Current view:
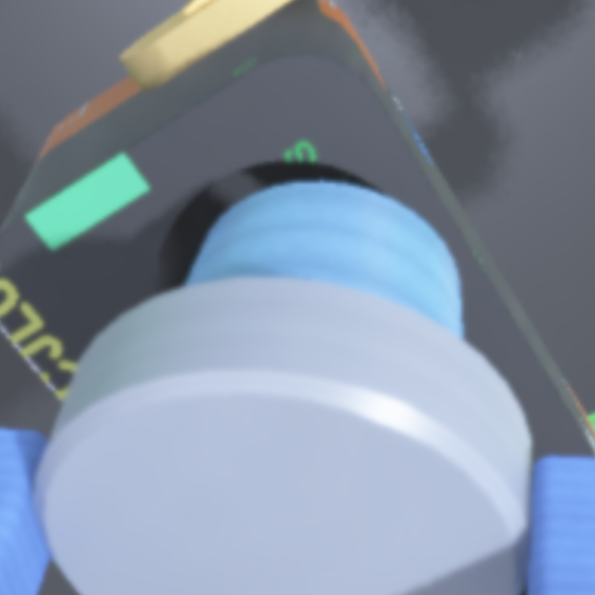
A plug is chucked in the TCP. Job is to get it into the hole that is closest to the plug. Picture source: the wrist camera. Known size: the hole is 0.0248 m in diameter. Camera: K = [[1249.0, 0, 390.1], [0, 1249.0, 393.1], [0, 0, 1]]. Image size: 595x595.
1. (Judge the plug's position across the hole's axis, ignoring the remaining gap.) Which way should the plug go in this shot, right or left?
It should go left.
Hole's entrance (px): [292, 292]
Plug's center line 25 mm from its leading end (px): [285, 524]
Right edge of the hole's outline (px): [426, 277]

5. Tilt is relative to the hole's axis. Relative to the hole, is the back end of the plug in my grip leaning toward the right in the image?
No

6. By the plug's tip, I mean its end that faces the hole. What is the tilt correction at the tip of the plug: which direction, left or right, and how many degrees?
Left, 12°
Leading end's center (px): [329, 289]
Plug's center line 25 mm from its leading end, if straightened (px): [351, 431]
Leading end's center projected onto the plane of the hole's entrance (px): [323, 251]
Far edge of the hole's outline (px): [307, 411]
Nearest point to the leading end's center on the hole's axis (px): [295, 332]

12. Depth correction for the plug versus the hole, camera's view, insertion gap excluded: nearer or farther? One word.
farther

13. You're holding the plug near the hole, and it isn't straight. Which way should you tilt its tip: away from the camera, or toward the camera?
away

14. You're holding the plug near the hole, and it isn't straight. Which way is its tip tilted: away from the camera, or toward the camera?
toward
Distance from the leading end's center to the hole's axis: 5 mm
